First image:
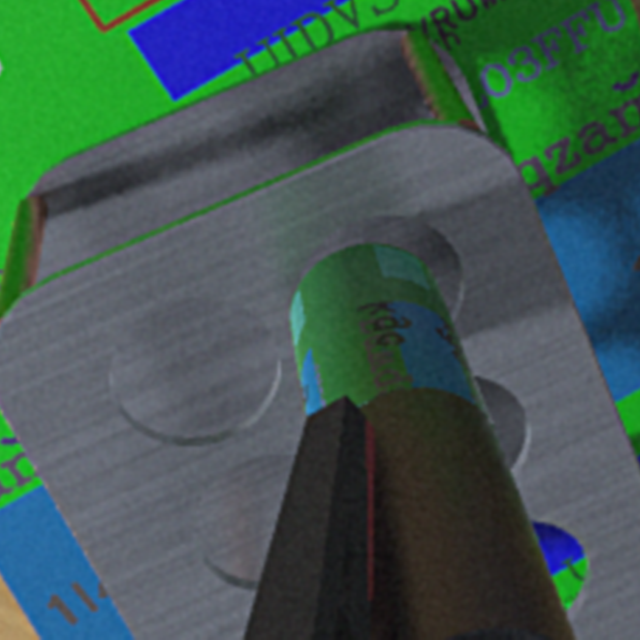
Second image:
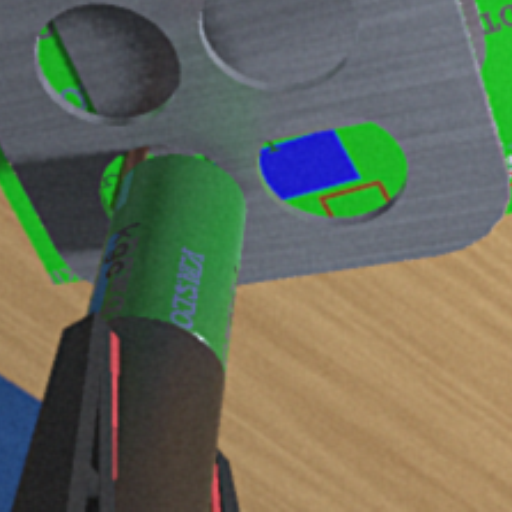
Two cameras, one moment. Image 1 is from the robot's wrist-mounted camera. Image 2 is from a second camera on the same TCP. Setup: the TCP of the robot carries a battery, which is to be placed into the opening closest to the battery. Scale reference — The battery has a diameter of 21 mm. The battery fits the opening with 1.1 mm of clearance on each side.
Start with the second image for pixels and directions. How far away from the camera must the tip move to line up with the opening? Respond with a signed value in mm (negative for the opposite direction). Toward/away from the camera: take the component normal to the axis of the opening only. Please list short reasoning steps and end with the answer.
The second image: tip at (182, 202), opening at (168, 199)
The first image: tip at (366, 311), opening at (381, 291)
Let g be the gap along the axis, d the offset away from the second image's camera, and s the offset to the right in the second image
s ≈ 2.2 mm
In the second image it looks 0.0 mm out along the axis: 0.68 g + 0.73 d - 0.01 s = 0.0
In the first image it looks 1.8 mm out along the axis: 0.52 g - 0.79 d - 0.33 s = 1.8
Solving: g = 2.0 mm, d = -1.9 mm
=> 1.9
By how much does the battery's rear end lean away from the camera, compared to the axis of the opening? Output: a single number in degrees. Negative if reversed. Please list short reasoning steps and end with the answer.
Tip at (182, 202)
50 mm back along its center line: (128, 475)
If it were straight, that would be at (128, 475)
The difference has a component of 0.0 px farther from the camera
At about 4.93 px/mm, that's 0.0 / 4.93 = 0.0 mm
Its rear end leans asin(0.0 / 50) = 0° that way
=> 0
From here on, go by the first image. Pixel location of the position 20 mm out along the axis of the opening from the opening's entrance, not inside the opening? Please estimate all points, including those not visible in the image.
(407, 374)
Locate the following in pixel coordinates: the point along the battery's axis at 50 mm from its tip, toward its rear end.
(438, 569)
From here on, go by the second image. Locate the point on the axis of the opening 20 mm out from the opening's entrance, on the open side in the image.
(149, 289)
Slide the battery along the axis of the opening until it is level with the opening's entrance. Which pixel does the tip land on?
(183, 194)
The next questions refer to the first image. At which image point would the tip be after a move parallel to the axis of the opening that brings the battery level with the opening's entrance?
(364, 303)
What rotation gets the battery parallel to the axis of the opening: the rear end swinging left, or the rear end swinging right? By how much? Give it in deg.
0°
